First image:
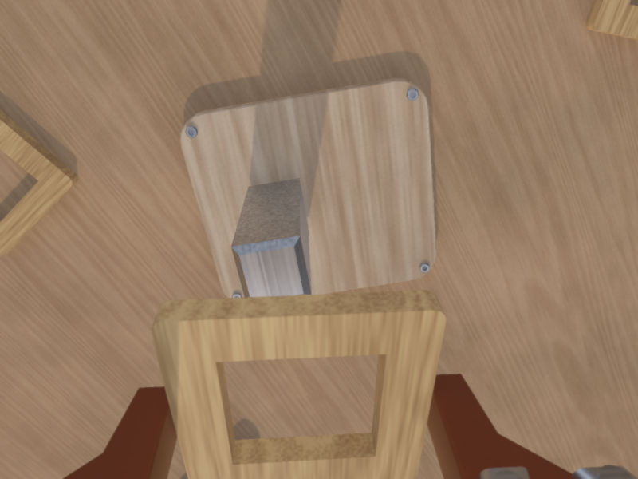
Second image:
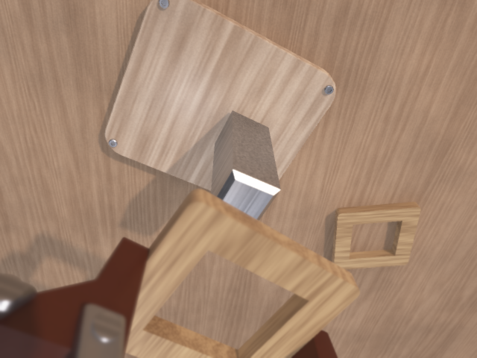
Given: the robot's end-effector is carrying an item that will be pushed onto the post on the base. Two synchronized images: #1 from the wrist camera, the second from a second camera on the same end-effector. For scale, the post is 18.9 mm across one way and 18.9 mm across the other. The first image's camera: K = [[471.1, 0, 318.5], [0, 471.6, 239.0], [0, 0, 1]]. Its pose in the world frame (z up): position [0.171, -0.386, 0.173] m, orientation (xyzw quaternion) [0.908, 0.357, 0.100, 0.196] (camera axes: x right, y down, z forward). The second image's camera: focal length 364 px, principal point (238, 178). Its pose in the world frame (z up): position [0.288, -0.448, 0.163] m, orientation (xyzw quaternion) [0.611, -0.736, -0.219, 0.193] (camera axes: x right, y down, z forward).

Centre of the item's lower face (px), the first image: (302, 389)
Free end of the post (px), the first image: (272, 275)
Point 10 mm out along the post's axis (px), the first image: (270, 294)
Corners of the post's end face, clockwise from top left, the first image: (239, 255), (294, 246), (303, 293), (251, 302)
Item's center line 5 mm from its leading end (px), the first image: (303, 412)
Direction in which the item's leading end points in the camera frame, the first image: [-0.06, -0.53, 0.85]
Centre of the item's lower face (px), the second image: (224, 298)
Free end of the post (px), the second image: (244, 202)
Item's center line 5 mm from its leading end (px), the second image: (225, 314)
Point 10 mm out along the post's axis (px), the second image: (245, 221)
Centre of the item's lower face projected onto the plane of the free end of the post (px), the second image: (226, 192)
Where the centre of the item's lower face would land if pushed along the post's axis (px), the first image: (300, 274)

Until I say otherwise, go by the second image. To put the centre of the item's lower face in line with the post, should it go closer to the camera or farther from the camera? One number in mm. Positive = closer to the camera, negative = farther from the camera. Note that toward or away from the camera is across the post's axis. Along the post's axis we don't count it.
-4.7

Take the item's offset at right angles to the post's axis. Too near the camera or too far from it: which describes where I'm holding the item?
Too near the camera.

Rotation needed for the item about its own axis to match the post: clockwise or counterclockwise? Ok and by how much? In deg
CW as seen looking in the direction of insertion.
9° counterclockwise

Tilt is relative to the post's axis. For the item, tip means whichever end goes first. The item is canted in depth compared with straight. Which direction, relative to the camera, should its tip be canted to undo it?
Toward the camera
